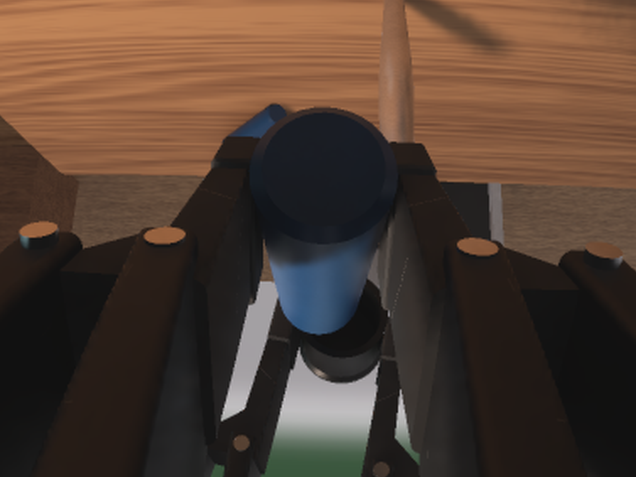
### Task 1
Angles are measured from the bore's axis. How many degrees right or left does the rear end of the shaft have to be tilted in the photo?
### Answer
2° left.
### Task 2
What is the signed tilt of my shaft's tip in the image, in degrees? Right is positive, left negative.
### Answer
-2°
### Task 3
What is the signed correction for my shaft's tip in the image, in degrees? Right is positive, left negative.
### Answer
2°
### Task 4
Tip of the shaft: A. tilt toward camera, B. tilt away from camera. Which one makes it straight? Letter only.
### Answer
A
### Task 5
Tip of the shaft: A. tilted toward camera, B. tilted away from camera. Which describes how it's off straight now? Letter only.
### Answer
B
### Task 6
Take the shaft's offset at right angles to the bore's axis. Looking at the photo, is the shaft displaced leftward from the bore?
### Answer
Yes
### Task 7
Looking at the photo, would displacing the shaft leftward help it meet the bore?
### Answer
No
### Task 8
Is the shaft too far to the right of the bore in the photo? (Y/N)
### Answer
N
